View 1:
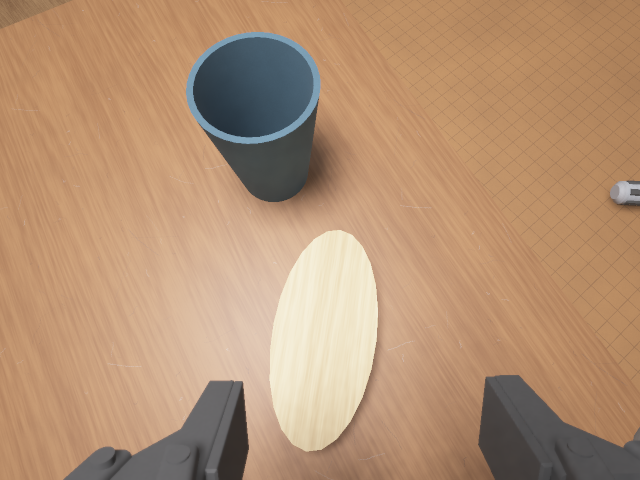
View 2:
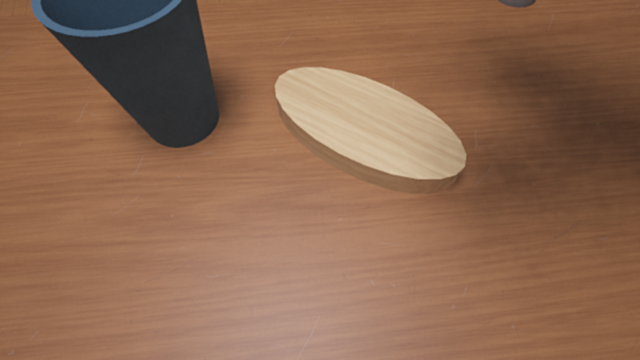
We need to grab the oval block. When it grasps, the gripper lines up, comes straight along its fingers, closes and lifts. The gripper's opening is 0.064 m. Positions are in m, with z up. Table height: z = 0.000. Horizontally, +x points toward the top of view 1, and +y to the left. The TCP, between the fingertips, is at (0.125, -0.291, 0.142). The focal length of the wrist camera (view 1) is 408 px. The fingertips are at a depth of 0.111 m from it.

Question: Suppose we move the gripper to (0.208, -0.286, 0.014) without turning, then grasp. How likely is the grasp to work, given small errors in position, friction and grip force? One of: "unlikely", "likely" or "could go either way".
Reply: could go either way
